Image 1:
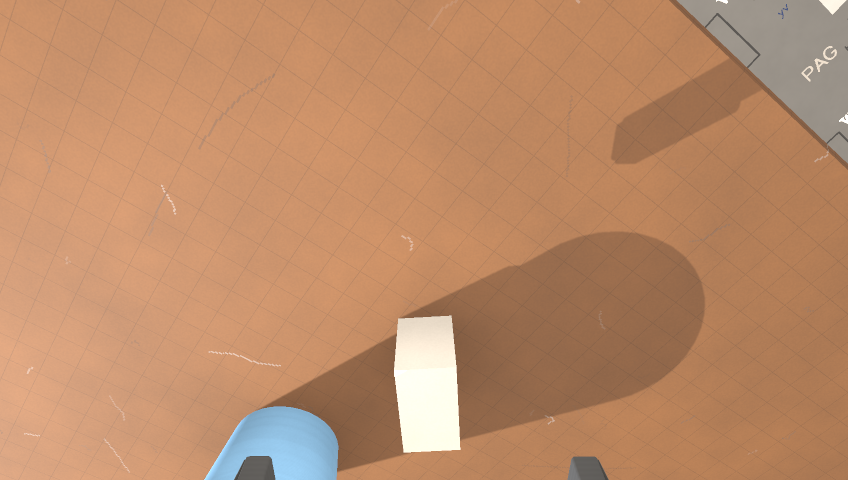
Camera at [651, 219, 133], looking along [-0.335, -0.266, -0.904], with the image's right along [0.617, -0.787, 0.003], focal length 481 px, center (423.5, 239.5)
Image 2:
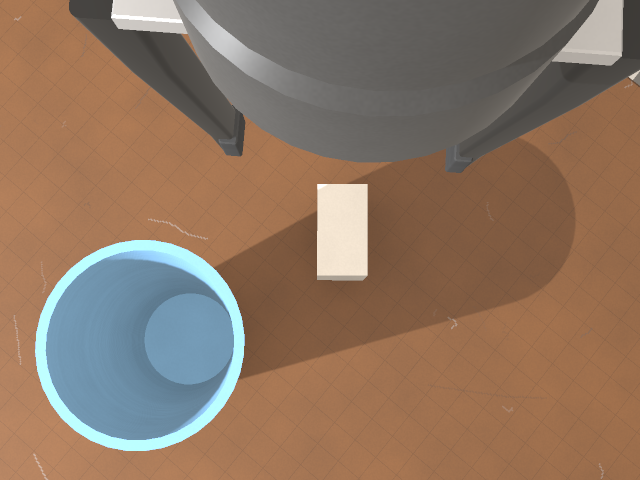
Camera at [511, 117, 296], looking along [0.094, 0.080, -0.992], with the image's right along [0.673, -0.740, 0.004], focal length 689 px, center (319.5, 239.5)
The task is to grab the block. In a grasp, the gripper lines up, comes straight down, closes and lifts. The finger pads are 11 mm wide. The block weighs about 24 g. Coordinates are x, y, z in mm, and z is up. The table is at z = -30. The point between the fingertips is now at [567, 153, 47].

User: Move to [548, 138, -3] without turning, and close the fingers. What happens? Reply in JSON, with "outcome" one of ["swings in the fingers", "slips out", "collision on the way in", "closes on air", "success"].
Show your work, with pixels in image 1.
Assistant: Open fingertips: [321, 402] and [523, 403]
Their height above the table: 27 mm
Way in: clear.
The fingers overlap it by 4 mm from their tips.
Width at the pads: 21 mm
Once gripped, the pads press on it head-on.
Weight: about 24 g
Center of mass: [428, 382], 0 mm horizontally from the middle of where it's gripped
The pads can hold that.
Answer: {"outcome": "success"}
